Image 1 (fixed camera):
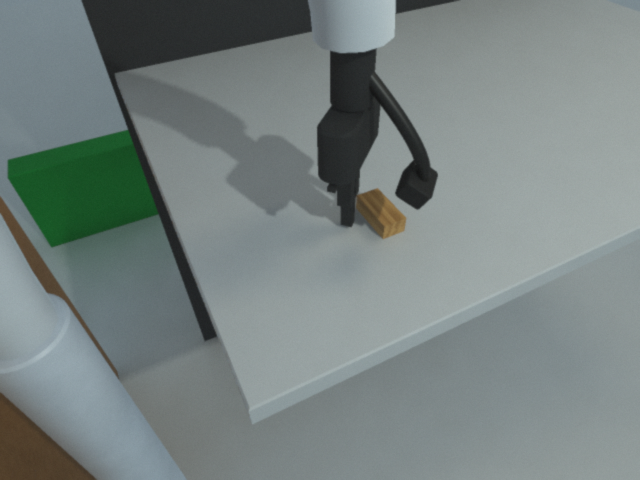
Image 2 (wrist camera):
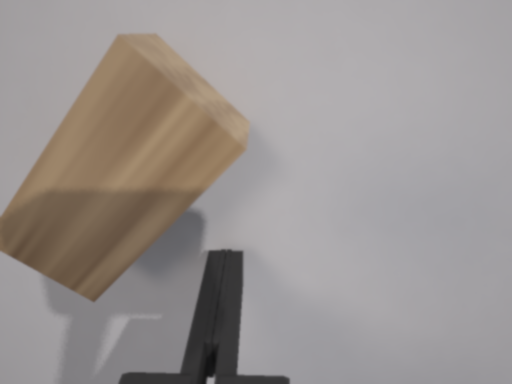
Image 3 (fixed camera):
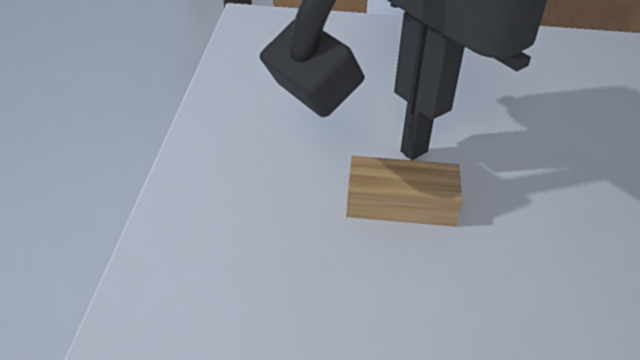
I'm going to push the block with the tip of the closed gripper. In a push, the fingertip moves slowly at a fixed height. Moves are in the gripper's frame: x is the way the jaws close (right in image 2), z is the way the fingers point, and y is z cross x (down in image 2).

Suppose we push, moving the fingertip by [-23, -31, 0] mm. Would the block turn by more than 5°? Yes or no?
No
